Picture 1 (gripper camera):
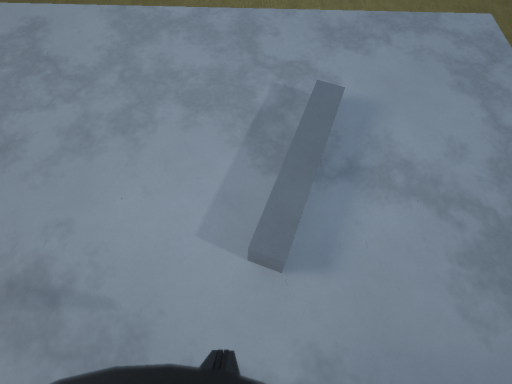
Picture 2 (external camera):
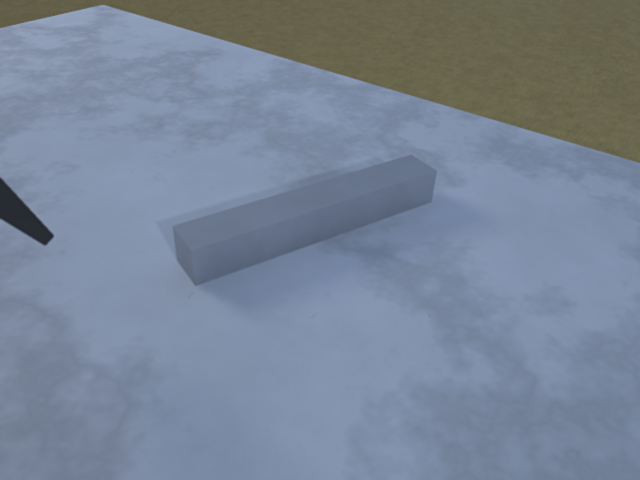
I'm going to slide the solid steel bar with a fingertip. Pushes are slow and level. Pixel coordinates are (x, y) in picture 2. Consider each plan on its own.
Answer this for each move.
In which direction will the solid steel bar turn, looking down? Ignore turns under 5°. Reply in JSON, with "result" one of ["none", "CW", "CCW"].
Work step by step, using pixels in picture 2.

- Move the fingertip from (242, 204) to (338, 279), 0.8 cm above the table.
Center of mass: (315, 212)
Looking along the push, its line passes 2.4 cm right of the center of mass.
Pushing on the right turns it counterclockwise.
Answer: {"result": "CCW"}

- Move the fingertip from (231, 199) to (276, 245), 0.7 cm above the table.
Center of mass: (315, 212)
Looking along the push, its line passes 3.0 cm right of the center of mass.
Pushing on the right turns it counterclockwise.
Answer: {"result": "CCW"}
